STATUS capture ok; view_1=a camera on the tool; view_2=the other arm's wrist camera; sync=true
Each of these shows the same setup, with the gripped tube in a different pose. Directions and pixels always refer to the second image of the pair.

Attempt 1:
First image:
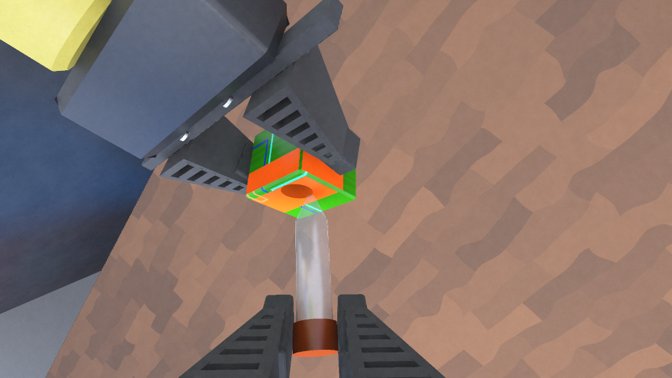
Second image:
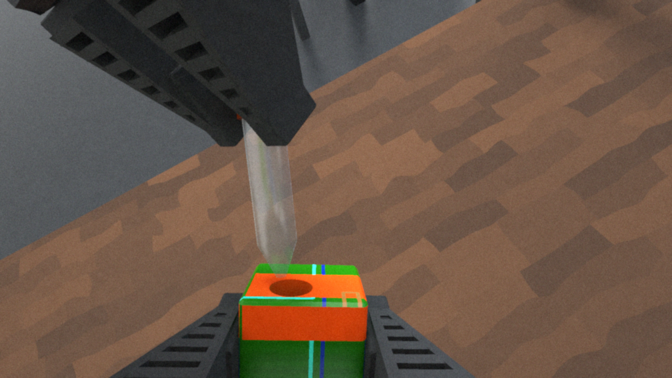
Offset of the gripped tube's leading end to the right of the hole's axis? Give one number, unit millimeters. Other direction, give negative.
-3.5
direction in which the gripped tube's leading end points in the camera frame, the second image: [0.09, 0.99, 0.13]

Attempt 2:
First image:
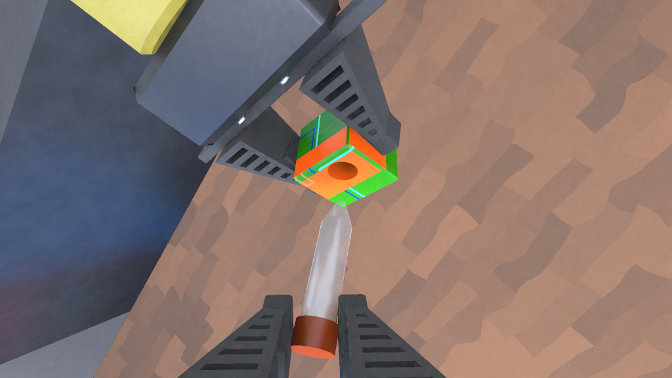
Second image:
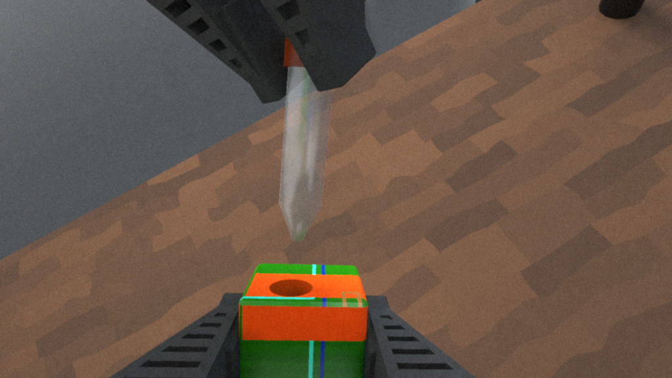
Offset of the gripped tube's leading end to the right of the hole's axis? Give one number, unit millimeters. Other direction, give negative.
+1.7
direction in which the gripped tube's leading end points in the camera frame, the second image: [-0.10, 0.97, 0.22]

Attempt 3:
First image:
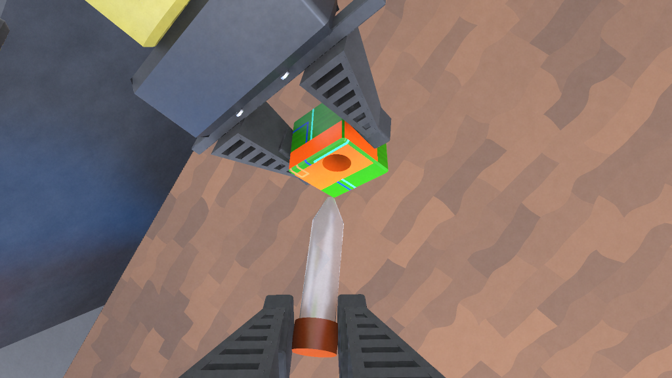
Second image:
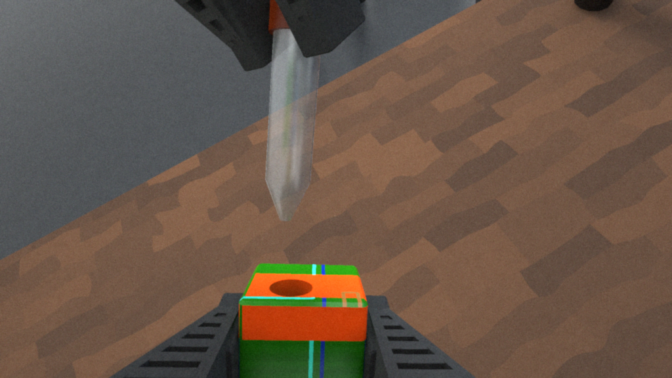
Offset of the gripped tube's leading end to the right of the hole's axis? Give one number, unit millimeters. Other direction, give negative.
-2.4
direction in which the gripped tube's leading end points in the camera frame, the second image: [-0.09, 0.98, 0.17]
